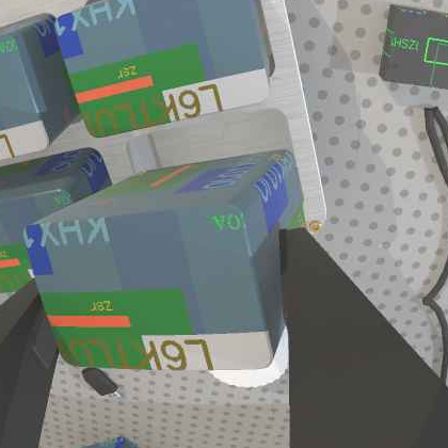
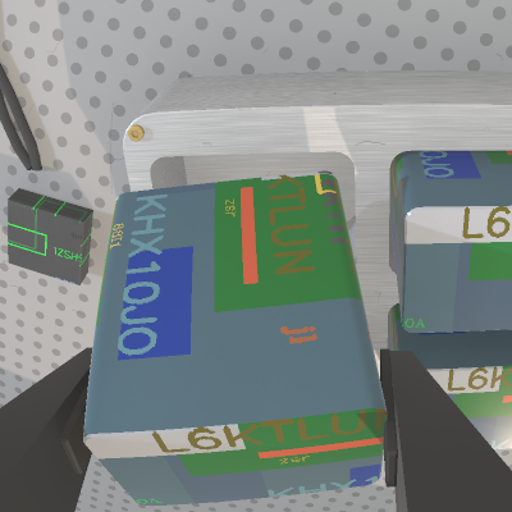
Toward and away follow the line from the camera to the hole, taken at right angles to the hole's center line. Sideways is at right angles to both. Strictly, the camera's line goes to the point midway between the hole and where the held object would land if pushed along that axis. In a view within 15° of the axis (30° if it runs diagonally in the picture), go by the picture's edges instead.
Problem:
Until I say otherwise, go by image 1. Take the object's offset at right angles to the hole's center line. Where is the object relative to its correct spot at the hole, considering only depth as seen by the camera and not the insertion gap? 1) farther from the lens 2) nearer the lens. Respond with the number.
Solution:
1
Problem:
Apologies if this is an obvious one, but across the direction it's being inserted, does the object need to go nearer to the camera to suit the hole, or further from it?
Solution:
nearer
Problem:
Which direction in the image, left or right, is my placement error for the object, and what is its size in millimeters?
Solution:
Right, 5 mm
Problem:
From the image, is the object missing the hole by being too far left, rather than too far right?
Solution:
No
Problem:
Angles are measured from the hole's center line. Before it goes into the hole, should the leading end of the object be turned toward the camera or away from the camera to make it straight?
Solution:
toward
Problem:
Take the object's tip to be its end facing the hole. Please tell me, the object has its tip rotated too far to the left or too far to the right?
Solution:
Too far to the right.
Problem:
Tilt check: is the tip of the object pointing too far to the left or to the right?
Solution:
right
